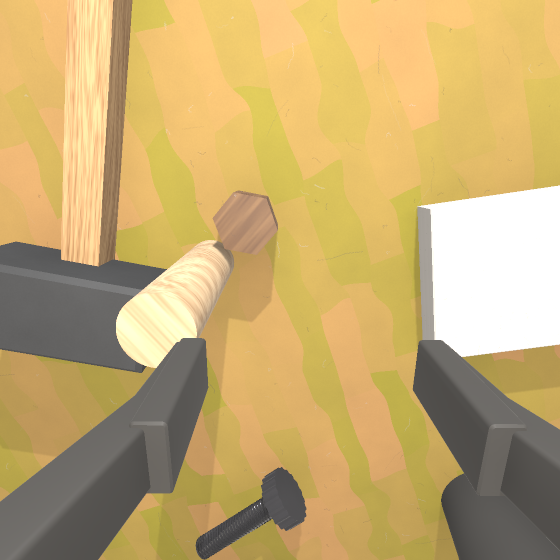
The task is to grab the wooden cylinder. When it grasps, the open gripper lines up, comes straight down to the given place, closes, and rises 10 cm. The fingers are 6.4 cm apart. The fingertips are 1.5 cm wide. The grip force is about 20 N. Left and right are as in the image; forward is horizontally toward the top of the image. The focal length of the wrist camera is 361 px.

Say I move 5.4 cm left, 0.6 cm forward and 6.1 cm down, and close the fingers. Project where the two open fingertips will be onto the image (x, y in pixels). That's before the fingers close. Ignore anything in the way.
[116, 286] and [254, 287]

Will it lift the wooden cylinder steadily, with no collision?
Yes

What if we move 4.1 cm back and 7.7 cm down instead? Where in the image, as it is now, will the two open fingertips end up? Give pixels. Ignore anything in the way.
[239, 360] and [356, 361]

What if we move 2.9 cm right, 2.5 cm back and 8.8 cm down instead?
[292, 325] and [406, 326]

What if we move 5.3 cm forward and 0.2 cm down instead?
[199, 187] and [433, 189]

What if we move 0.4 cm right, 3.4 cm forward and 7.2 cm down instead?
[241, 223] and [376, 224]
